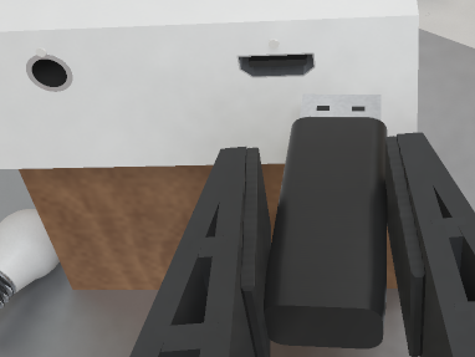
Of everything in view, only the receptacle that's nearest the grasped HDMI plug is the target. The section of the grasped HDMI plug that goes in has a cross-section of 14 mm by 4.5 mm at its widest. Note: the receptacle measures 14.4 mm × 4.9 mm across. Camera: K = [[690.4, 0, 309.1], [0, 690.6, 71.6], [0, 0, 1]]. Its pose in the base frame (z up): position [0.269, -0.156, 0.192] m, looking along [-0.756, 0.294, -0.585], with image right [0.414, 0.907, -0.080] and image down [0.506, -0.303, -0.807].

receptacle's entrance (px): [276, 65]
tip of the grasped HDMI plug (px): [342, 103]
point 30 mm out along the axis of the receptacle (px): [259, 175]
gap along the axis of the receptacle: 10.4 mm
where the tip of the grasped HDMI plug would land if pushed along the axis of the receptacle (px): [343, 69]

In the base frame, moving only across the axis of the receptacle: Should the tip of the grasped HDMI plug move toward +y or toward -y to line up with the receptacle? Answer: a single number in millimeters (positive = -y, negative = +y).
11.4

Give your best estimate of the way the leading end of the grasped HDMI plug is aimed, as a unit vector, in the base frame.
[-0.87, 0.50, 0.00]

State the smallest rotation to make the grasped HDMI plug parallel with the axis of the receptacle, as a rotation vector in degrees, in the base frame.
[0, 0, 2]

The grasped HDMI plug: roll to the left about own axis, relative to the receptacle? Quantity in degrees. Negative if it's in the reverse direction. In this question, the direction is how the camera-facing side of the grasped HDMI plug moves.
-1

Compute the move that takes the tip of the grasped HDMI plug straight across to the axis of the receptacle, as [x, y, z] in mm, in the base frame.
[-6.0, -11.4, 1.5]

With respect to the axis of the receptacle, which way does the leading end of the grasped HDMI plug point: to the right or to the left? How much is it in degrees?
right, 2 deg

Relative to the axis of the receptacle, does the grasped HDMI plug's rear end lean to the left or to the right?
left
